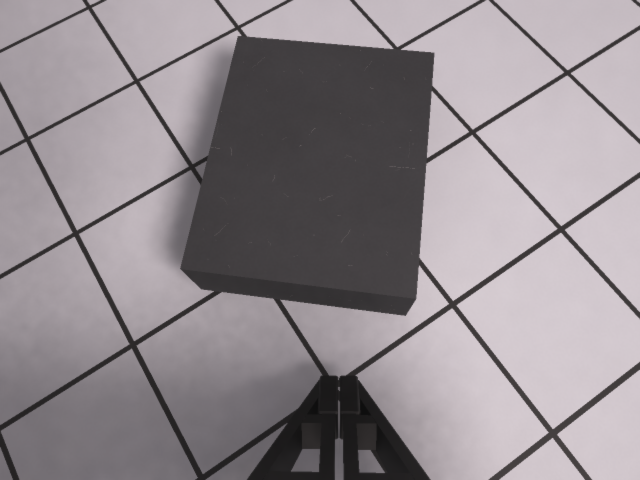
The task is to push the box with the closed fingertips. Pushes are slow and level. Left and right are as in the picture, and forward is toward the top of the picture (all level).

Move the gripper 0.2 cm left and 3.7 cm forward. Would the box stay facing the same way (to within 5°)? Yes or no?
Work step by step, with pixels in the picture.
The push goes from (338, 387) to (329, 264).
In the picture, it goes mostly up.
The center of mass is at (318, 170).
The push's line passes through the center of mass.
Pushing up, through the center of mass, slides it with almost no turn.
Answer: Yes
